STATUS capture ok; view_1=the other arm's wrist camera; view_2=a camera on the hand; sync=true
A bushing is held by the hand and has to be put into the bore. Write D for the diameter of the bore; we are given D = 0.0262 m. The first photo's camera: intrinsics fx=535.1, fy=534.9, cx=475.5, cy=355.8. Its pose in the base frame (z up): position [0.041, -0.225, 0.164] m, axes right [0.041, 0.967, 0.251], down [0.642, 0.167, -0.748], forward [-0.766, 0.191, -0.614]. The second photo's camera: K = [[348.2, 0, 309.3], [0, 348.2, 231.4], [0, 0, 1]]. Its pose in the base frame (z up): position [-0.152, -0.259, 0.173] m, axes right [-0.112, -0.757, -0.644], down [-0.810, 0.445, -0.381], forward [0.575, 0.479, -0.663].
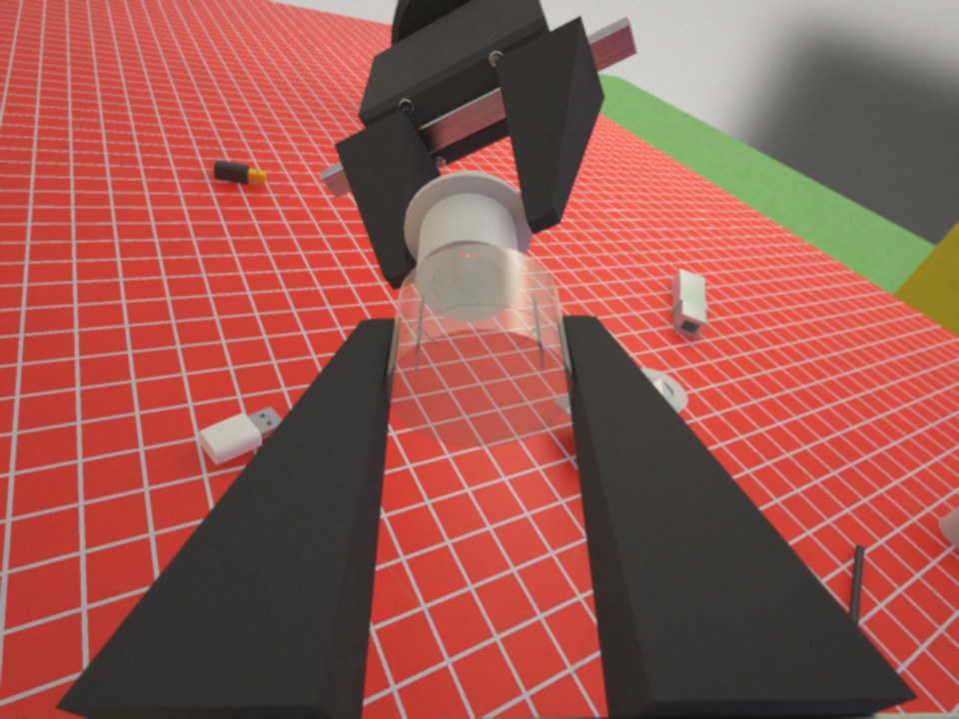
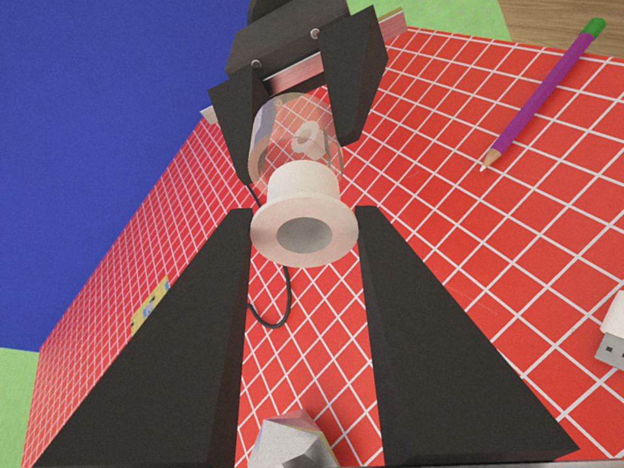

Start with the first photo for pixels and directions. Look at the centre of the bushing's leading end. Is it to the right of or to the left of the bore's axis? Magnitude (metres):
Left, 0.0023 m
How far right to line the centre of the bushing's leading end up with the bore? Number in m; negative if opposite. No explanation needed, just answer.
0.0023
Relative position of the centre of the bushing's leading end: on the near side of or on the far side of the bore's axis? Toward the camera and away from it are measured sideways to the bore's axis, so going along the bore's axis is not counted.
Far side
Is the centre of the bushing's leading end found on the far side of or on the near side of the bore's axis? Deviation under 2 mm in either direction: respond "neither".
neither
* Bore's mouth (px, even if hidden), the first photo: [478, 311]
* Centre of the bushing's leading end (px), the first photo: [468, 284]
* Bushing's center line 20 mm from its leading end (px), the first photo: [468, 235]
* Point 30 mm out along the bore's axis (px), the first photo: [477, 233]
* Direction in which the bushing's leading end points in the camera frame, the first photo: [0.01, 0.73, -0.68]
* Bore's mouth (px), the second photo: [296, 169]
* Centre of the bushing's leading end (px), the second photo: [303, 188]
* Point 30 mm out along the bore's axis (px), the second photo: [296, 229]
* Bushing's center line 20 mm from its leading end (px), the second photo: [304, 230]
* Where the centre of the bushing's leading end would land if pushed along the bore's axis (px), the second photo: [303, 169]
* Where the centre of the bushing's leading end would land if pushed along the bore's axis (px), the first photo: [468, 314]
